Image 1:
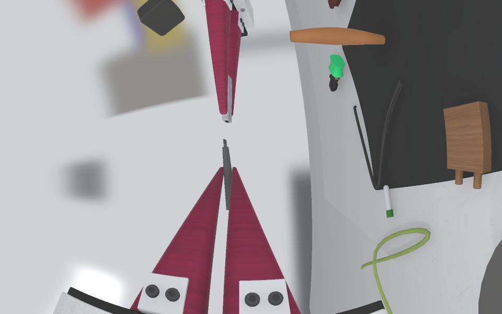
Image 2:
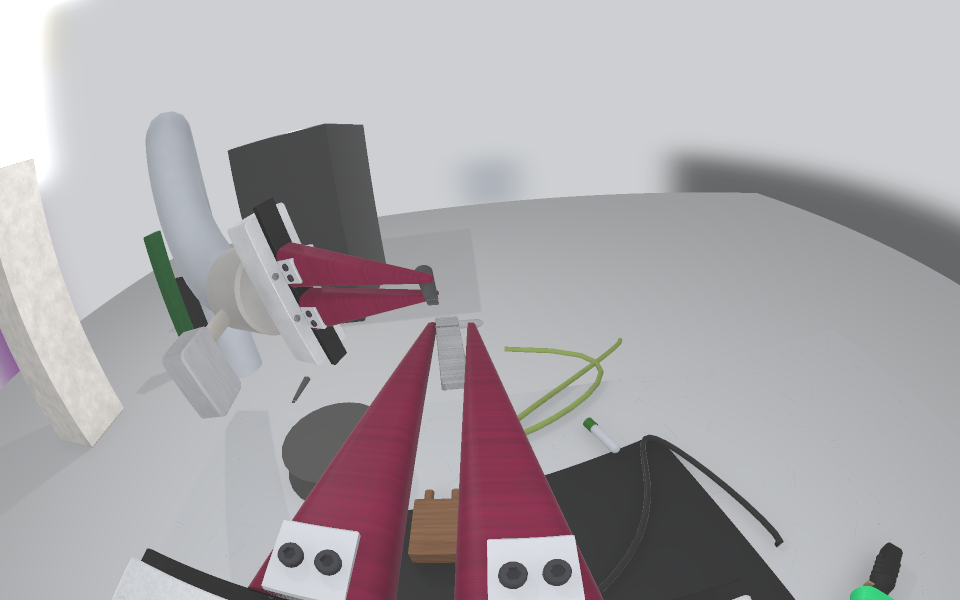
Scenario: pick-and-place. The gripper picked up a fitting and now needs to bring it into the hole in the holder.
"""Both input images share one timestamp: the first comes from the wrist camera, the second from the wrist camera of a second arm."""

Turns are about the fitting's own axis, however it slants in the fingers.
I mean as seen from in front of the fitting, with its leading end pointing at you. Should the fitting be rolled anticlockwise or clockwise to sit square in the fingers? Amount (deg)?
Anticlockwise, 17 degrees
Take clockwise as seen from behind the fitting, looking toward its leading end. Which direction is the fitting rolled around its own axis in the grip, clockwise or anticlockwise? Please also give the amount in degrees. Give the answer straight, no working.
Anticlockwise, 17 degrees
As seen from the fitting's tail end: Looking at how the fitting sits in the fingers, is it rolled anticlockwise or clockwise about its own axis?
Anticlockwise
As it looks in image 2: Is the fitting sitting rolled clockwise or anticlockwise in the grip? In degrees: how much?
Clockwise, 17 degrees
